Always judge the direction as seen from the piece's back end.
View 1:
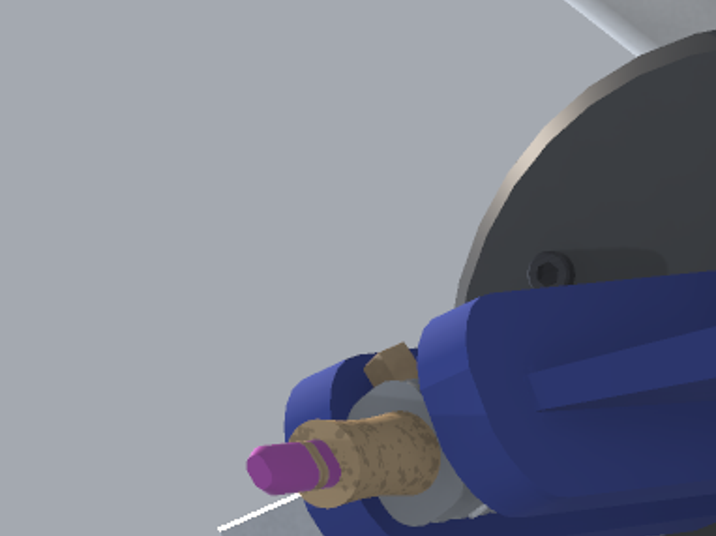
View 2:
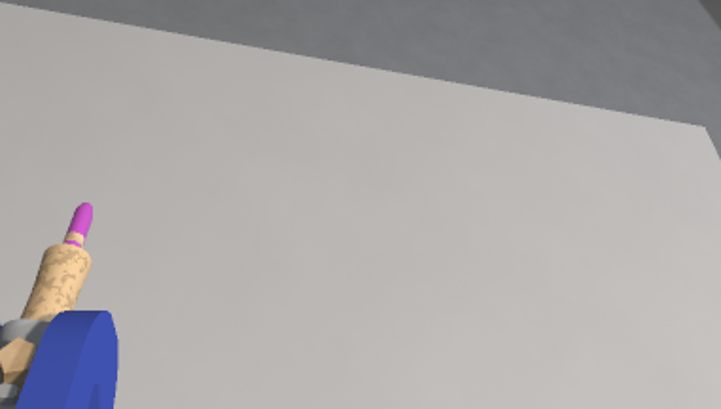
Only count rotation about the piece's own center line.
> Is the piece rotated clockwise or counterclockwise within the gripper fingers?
Clockwise
